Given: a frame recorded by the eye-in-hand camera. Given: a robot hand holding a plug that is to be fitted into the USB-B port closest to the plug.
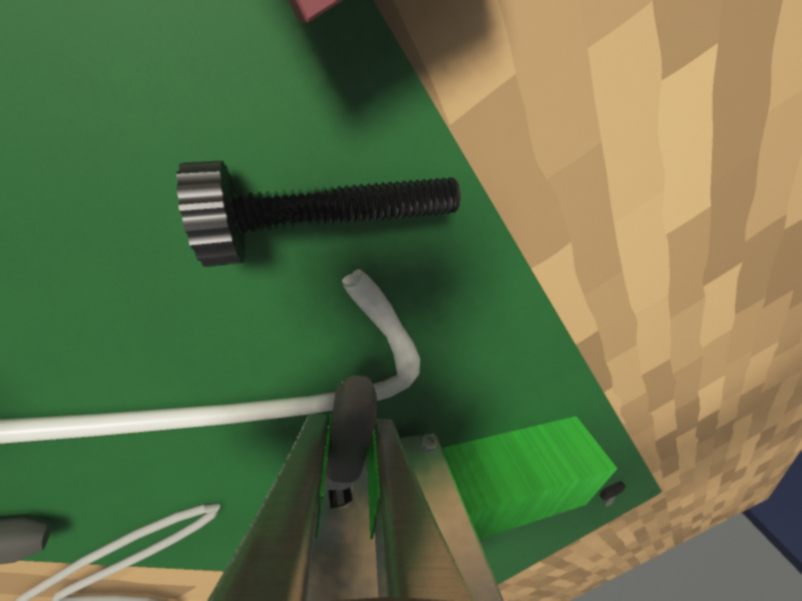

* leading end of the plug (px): (340,477)
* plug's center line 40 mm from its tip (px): (356,401)
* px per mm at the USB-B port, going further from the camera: 3.1
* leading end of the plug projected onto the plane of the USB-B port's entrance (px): (337,494)
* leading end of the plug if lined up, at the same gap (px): (343,476)

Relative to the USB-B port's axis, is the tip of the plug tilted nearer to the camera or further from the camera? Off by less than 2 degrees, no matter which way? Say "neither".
further

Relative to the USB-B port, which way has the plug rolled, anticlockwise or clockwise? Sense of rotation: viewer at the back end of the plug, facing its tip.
clockwise

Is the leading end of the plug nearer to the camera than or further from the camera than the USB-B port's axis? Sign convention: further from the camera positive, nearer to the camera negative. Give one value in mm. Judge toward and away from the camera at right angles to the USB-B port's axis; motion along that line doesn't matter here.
-0.3
